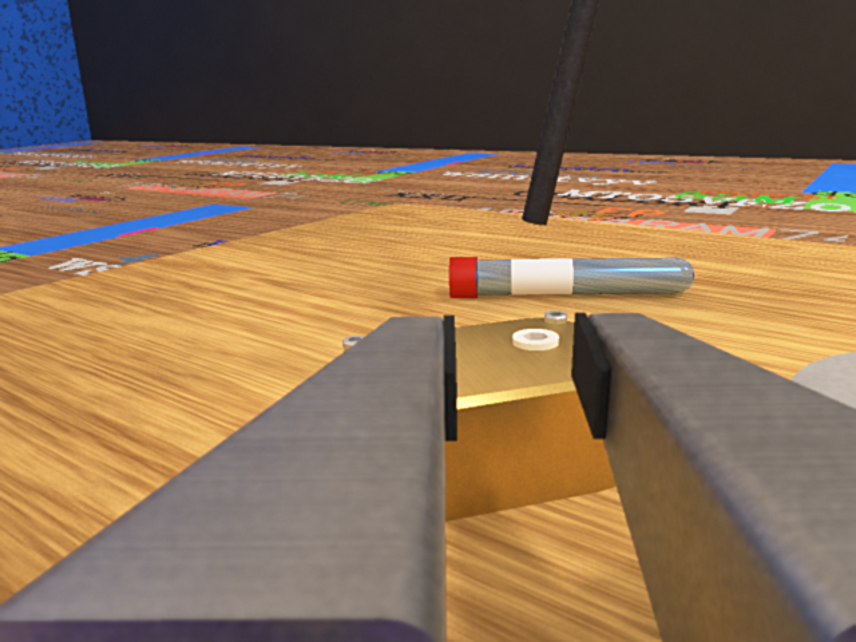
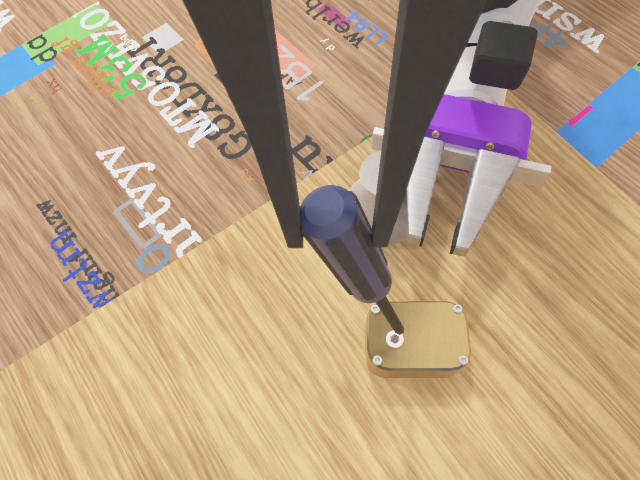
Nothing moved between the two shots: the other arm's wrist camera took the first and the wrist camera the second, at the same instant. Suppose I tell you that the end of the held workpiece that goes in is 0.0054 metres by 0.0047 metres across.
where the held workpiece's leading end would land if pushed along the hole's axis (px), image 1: x=532, y=334
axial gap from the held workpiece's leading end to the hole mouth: 25 mm
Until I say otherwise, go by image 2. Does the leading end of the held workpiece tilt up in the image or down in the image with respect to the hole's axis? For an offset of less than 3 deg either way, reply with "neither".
neither
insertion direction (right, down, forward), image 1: [0.04, 0.95, 0.32]
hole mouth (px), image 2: x=394, y=338
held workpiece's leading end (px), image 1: x=533, y=223
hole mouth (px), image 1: x=535, y=336
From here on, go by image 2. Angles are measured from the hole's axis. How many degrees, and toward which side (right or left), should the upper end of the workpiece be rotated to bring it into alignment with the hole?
14° to the right
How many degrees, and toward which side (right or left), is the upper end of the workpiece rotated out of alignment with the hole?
14° to the left
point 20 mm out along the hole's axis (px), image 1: x=536, y=247
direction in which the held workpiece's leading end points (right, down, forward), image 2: [0.28, 0.39, 0.88]
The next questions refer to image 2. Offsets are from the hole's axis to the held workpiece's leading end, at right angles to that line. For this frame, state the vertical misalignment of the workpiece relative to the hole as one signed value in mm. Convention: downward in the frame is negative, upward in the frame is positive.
-1 mm
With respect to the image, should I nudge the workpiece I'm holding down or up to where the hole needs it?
up
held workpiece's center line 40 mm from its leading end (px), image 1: x=580, y=24
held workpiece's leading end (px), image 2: x=399, y=330
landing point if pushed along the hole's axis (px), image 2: x=395, y=341
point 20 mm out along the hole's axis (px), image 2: x=398, y=329
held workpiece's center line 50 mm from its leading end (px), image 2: x=383, y=304
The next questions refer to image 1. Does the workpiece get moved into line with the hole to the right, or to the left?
right
